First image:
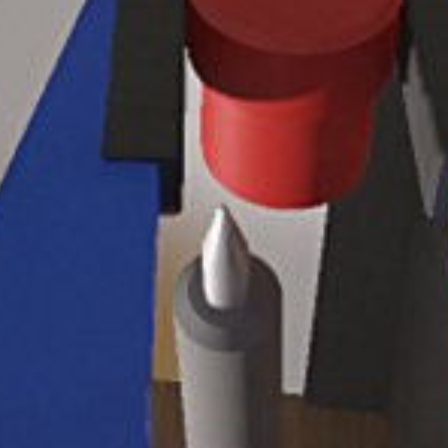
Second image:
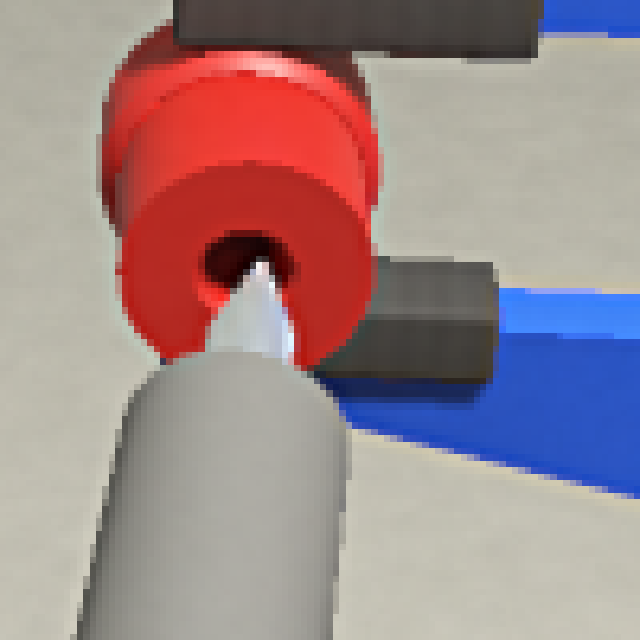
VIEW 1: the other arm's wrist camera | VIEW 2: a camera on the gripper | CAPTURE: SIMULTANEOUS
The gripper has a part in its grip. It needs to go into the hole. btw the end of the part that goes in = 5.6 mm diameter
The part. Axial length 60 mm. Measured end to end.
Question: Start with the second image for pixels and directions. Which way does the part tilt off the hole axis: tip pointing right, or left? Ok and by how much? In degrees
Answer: 7 degrees right

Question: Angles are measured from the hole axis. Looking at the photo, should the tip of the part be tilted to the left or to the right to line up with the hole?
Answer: To the left.

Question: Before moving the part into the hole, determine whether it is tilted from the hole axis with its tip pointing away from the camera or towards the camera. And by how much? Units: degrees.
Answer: 2 degrees towards

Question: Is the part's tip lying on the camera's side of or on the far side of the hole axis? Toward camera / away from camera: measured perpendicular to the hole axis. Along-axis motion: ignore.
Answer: Camera's side
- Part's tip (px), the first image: (223, 207)
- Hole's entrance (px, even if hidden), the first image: (284, 143)
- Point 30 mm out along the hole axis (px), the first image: (273, 315)
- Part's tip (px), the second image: (261, 268)
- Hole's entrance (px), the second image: (245, 275)
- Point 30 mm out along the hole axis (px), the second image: (261, 525)
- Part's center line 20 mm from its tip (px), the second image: (233, 448)
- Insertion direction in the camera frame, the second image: [0.05, -0.58, 0.82]
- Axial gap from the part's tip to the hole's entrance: 10.0 mm
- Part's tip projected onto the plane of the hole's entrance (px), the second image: (256, 195)
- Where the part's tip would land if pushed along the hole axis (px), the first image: (224, 145)

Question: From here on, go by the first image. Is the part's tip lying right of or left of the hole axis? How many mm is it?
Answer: 6.5 mm left

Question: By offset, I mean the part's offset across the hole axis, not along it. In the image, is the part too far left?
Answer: Yes
